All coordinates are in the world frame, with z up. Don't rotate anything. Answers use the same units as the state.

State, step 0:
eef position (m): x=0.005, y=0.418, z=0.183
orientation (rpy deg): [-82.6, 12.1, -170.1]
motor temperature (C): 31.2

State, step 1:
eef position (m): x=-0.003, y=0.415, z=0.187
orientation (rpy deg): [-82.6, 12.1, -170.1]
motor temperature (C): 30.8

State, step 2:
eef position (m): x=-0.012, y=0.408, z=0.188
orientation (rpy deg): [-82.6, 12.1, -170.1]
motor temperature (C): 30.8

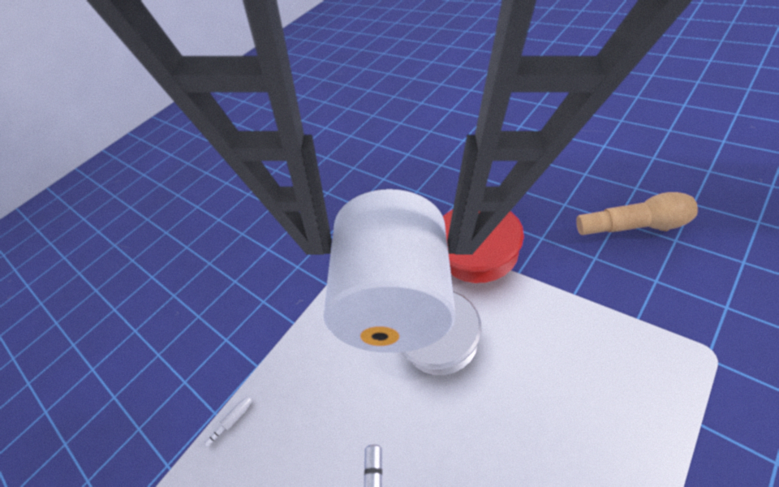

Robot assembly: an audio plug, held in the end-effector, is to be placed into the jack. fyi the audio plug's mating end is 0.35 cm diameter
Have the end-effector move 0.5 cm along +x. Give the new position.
x=-0.007, y=0.408, z=0.188

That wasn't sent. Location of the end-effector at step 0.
x=0.005, y=0.418, z=0.183

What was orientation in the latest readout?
[-82.6, 12.1, -170.1]
